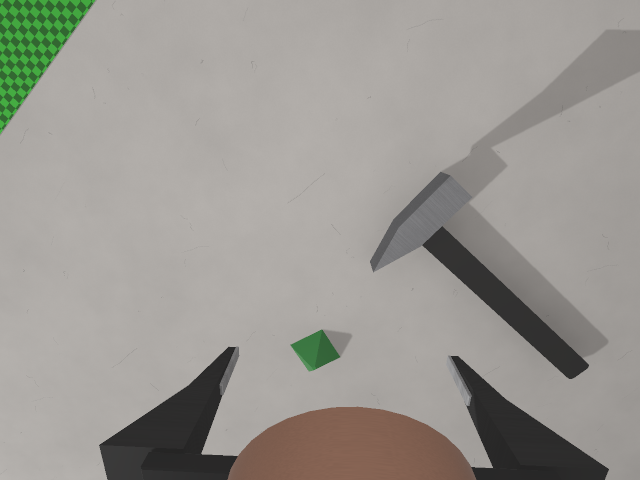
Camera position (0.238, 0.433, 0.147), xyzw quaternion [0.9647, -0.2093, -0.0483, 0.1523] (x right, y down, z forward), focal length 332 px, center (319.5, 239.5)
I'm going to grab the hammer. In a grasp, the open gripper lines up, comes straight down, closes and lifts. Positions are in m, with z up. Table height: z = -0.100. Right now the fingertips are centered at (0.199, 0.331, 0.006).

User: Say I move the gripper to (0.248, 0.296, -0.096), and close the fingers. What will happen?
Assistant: A finger hits the hammer on the way in.

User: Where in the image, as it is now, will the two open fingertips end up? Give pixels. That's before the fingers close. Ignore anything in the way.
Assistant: (345, 284) and (476, 289)

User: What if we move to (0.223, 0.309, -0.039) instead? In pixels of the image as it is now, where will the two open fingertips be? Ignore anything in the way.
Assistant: (306, 322) and (470, 328)

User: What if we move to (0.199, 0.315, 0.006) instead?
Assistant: (253, 374) and (456, 383)

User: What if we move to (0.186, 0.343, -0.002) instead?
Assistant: (211, 333) and (410, 341)

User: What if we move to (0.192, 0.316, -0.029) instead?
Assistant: (254, 338) and (423, 345)
